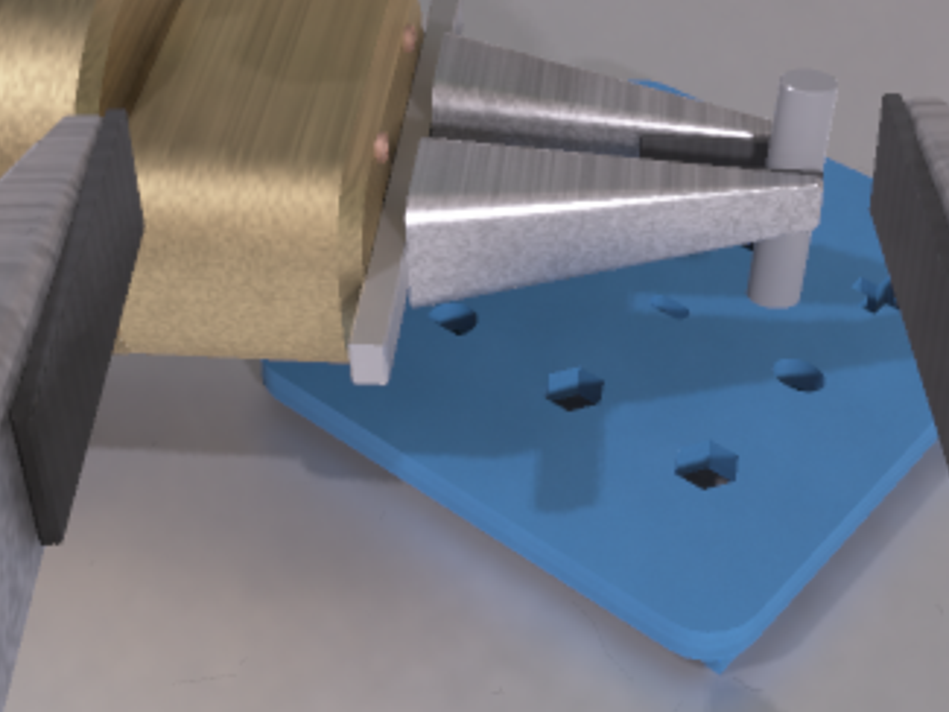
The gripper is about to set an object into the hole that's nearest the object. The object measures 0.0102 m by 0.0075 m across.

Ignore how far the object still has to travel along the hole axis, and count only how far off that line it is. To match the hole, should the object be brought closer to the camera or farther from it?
Closer
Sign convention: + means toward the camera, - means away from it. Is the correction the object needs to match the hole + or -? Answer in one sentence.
The correction is +.
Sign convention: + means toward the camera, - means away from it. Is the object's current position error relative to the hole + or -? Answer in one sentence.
The error is -.
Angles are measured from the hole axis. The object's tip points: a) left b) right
a
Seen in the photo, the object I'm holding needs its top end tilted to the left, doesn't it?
Yes
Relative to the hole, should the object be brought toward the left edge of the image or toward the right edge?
It should be brought toward the right edge.
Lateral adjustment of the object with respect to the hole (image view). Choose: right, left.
Right
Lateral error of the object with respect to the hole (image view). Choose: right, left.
Left
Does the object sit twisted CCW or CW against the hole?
It sits twisted 35° CCW.
